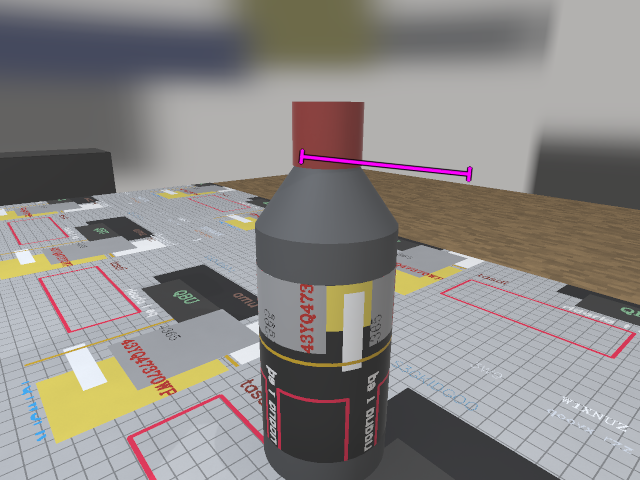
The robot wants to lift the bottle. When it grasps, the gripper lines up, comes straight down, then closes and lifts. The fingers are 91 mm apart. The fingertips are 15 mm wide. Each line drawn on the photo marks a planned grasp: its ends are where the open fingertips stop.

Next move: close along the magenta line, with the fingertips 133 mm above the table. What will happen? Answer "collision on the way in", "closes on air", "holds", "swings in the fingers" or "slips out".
closes on air
